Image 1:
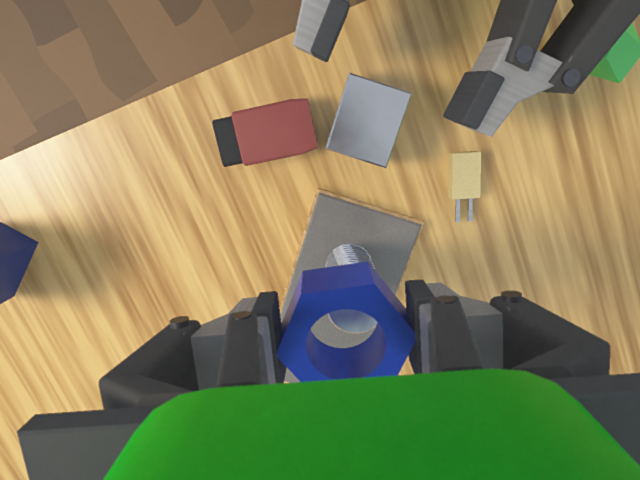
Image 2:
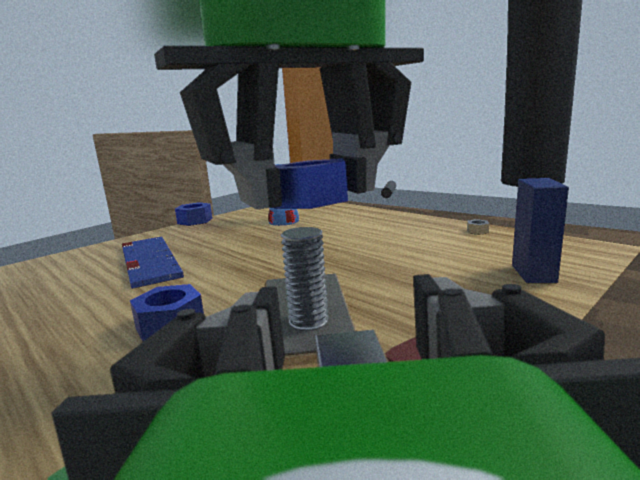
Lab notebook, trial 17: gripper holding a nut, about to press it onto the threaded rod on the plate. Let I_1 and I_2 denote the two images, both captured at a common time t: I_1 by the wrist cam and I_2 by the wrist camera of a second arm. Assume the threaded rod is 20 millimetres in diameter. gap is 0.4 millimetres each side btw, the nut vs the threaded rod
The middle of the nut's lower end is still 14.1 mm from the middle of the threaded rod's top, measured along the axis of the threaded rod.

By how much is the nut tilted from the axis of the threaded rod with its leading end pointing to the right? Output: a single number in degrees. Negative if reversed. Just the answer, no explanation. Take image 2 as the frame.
1.9
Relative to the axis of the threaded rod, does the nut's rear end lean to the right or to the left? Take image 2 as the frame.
left
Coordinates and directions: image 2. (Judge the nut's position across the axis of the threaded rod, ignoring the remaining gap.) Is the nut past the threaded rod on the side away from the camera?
No
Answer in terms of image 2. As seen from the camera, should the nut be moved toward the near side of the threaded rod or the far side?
far
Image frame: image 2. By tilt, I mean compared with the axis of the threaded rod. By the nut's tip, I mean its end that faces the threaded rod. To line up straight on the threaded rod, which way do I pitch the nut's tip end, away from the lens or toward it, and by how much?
Away from the lens, 2.4°
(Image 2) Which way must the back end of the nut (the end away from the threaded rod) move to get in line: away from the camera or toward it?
Toward it
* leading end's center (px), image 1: (342, 316)
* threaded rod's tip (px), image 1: (355, 306)
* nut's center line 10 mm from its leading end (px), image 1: (344, 332)
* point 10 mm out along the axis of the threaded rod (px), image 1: (357, 319)
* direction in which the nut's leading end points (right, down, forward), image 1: [0.01, -0.29, 0.96]
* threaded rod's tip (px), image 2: (301, 232)
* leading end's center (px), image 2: (311, 201)
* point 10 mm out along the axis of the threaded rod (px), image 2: (299, 211)
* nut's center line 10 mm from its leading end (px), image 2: (308, 179)
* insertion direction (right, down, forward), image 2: [0.06, 0.95, 0.30]
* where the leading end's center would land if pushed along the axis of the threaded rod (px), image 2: (313, 231)
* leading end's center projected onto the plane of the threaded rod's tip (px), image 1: (341, 299)
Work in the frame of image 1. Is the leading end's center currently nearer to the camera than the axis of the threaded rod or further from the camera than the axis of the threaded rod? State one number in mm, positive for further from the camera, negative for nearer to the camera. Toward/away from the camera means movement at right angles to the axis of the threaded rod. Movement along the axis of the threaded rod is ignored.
-3.2
